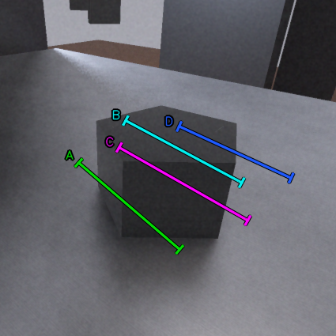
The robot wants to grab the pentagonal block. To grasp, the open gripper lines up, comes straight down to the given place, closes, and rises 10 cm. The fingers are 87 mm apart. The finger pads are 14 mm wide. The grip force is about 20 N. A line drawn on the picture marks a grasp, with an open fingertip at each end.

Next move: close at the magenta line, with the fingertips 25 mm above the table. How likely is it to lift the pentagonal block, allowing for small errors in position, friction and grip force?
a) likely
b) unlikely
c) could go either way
b
